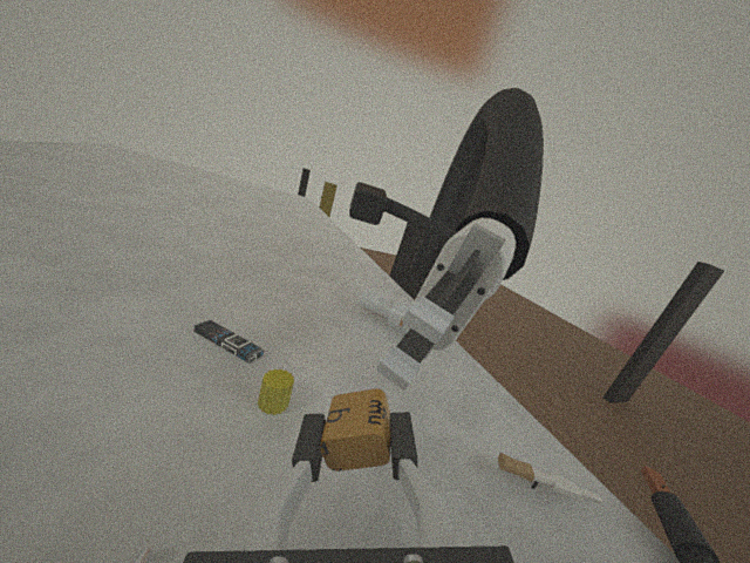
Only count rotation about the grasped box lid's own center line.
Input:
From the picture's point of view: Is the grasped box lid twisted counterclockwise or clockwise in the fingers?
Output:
Counterclockwise
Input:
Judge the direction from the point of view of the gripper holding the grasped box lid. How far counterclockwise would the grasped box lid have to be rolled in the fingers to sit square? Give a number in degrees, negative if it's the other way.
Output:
-13
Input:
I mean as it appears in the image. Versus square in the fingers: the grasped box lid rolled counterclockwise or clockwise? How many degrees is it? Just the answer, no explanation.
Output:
13 deg counterclockwise
